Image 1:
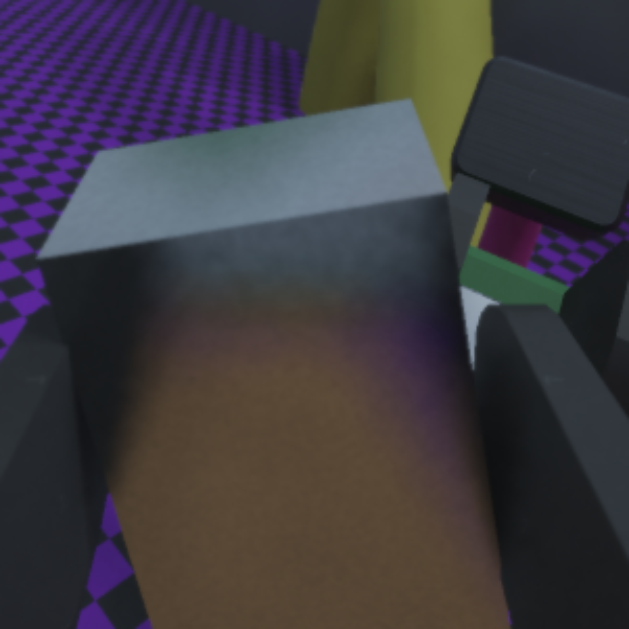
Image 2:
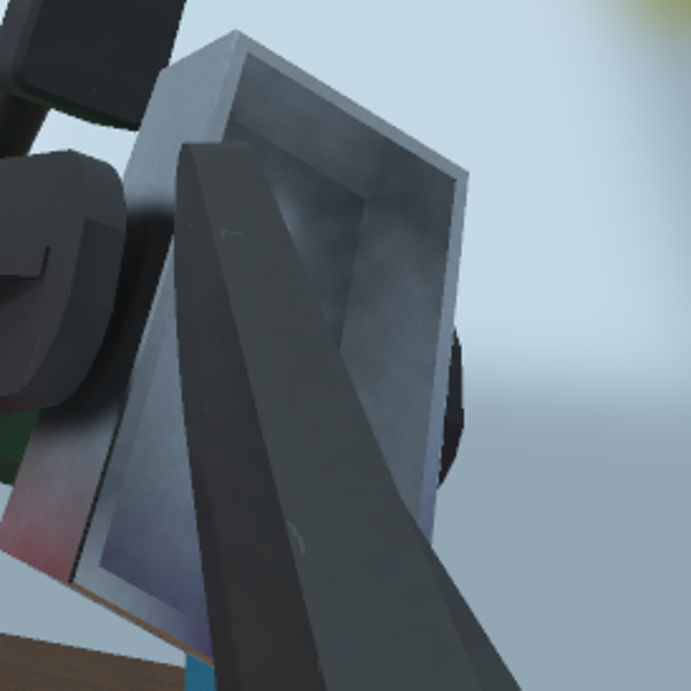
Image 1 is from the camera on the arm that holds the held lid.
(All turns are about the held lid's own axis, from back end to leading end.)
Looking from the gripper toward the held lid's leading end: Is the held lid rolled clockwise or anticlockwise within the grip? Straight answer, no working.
anticlockwise

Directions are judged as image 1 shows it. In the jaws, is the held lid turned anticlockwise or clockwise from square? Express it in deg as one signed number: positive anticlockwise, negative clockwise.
10.5

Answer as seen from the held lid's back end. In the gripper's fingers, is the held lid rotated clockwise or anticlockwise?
anticlockwise
